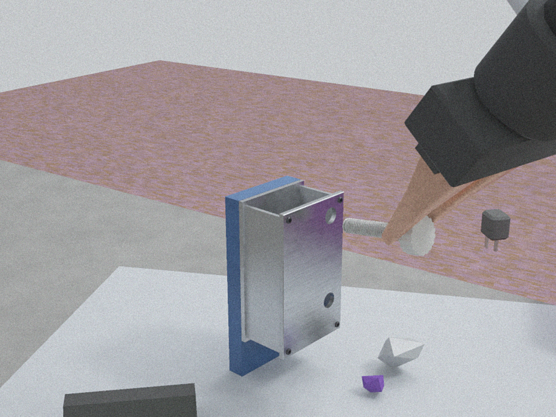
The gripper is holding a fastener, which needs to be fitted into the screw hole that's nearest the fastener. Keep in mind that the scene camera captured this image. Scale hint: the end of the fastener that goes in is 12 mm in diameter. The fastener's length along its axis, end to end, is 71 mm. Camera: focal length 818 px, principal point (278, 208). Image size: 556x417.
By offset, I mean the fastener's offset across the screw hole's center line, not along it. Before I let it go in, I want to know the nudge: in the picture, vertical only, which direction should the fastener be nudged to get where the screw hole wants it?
Up
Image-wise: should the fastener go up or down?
Up
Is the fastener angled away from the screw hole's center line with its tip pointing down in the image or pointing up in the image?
down
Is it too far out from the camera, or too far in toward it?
Too far in toward the camera, 4.6 mm.
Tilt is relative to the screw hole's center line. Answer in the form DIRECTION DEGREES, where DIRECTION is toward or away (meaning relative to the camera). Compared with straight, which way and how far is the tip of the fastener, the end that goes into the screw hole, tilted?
away 7
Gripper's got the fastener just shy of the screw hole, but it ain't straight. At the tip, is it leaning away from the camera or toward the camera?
Away
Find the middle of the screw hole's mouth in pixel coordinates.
(330, 215)
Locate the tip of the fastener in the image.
(347, 225)
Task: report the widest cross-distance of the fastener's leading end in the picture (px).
15 px
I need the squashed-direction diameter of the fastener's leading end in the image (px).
10 px
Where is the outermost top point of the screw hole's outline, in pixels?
(333, 207)
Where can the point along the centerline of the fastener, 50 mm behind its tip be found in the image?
(399, 232)
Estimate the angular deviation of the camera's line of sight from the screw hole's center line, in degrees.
54°
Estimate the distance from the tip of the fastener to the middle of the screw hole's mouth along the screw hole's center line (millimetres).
20.9 mm
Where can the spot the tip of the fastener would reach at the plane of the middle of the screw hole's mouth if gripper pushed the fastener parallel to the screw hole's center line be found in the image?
(326, 218)
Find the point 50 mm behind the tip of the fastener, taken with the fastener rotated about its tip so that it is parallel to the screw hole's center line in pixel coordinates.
(401, 242)
